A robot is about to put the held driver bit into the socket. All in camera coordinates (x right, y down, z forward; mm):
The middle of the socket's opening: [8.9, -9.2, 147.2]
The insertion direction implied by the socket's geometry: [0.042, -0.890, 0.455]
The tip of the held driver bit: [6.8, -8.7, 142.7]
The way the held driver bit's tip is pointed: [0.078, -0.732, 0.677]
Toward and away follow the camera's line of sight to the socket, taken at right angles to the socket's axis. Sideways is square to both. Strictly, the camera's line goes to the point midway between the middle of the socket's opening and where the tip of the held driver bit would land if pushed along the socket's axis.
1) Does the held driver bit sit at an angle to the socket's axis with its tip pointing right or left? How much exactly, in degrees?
Right, 2°
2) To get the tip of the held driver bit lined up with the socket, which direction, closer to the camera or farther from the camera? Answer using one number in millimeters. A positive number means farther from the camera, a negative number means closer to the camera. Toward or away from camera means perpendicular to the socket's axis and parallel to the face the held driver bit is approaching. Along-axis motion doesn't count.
4
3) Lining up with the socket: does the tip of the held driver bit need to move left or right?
Right
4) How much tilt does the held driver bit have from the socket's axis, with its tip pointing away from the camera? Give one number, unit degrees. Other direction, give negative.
16
